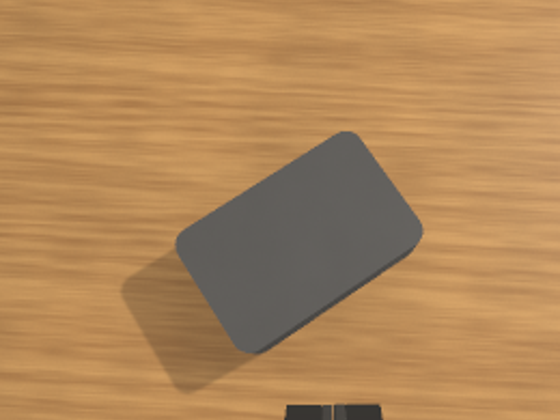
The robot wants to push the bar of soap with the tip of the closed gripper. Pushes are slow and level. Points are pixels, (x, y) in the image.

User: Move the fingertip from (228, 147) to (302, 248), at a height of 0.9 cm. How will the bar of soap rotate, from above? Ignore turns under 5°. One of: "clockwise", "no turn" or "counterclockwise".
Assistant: no turn
